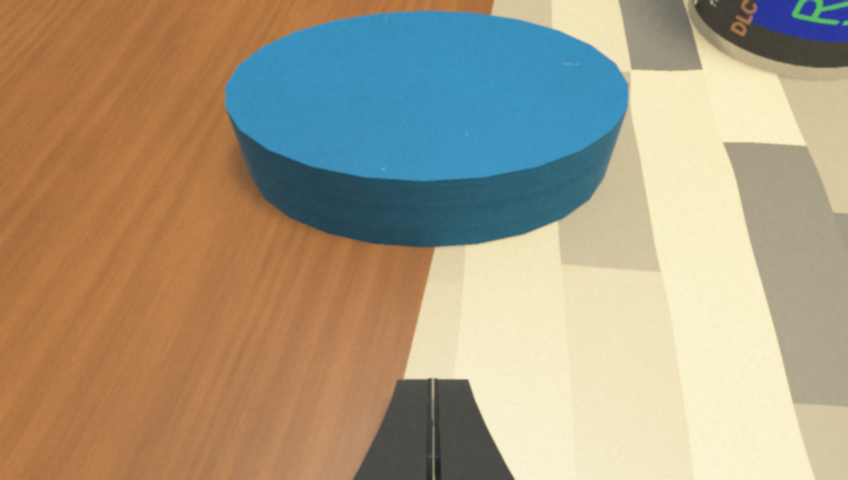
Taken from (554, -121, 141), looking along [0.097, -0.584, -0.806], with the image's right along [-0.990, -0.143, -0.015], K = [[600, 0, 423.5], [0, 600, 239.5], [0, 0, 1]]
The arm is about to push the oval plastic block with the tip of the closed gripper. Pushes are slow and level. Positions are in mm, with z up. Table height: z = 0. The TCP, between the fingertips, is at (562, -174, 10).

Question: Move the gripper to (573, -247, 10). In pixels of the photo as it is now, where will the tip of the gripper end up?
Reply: (428, 158)

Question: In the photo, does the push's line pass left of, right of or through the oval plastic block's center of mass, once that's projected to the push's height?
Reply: Through it

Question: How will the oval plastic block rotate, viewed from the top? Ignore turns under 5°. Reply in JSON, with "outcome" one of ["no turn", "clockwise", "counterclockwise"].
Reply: {"outcome": "no turn"}
